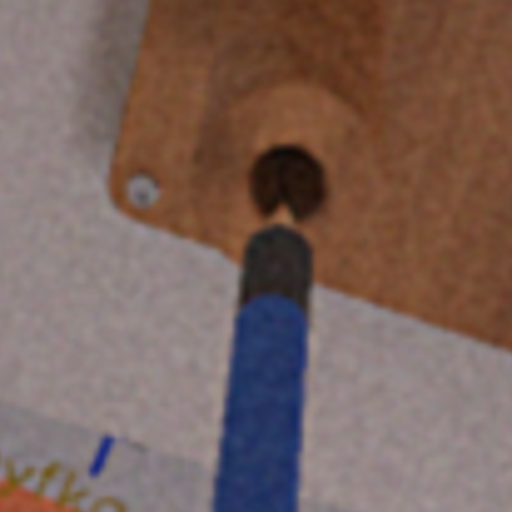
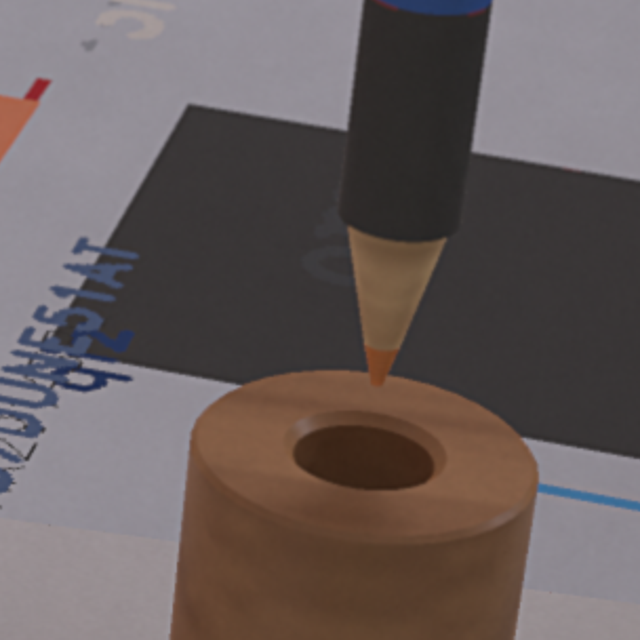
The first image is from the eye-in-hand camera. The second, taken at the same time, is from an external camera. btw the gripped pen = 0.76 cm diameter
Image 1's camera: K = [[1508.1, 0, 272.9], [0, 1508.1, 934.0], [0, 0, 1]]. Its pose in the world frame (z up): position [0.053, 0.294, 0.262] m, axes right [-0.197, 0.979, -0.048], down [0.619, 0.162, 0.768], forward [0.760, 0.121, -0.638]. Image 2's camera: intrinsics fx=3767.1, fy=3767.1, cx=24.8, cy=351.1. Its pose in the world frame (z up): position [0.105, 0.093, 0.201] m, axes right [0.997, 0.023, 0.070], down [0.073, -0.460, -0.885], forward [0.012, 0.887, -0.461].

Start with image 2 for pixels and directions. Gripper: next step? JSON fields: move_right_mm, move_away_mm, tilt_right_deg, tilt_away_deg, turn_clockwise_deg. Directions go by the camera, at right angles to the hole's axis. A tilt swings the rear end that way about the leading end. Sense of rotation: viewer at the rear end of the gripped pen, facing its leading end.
{"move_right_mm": -0.2, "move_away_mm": 0.2, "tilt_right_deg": 0, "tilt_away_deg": 0, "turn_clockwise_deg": 0}
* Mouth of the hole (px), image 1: (286, 187)
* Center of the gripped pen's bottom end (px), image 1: (282, 208)
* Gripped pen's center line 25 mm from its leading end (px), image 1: (272, 324)
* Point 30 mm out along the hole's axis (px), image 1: (274, 322)
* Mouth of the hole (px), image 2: (364, 449)
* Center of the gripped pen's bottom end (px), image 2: (376, 383)
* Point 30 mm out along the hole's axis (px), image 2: (421, 10)
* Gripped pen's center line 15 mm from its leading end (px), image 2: (405, 165)
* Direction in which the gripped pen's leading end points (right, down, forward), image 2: [-0.07, 0.89, 0.46]
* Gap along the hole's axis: 4.9 mm
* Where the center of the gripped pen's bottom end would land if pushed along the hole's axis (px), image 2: (368, 451)
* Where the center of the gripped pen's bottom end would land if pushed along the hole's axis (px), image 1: (284, 189)
